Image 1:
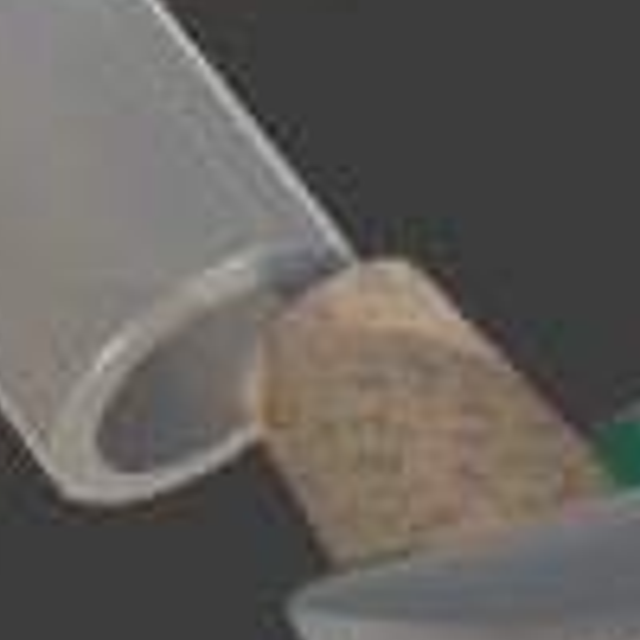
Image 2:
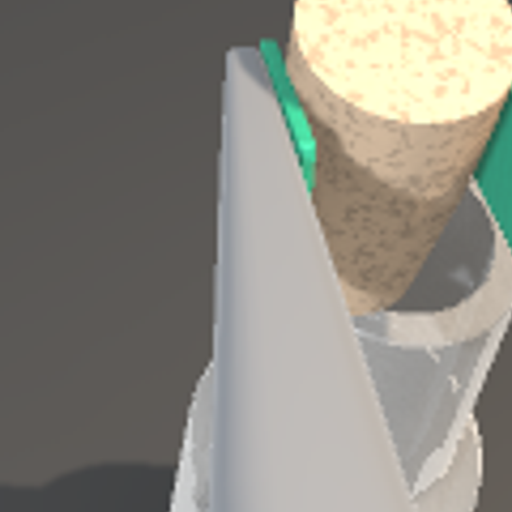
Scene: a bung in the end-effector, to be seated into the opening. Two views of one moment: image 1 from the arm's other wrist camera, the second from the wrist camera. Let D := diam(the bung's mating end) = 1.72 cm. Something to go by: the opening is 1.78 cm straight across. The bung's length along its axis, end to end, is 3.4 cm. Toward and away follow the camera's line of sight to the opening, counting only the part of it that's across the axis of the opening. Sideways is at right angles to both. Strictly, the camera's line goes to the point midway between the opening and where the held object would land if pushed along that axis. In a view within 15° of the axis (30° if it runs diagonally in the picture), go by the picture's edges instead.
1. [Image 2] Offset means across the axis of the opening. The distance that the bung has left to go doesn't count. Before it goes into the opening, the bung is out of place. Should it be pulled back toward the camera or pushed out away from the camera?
Pushed out
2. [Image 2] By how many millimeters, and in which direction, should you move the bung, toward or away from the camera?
6.0 mm away from the camera
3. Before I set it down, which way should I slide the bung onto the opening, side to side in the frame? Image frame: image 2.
Right
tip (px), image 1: (329, 336)
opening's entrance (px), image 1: (212, 380)
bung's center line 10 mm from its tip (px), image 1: (417, 453)
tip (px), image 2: (341, 249)
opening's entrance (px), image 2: (401, 231)
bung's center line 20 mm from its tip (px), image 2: (378, 127)
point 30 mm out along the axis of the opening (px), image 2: (463, 42)
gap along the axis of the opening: 3.0 mm
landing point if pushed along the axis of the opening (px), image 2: (337, 266)
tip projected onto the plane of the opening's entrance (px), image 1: (303, 301)
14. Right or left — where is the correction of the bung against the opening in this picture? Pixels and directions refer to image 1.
Left
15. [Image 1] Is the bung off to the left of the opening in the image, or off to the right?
It's off to the right.
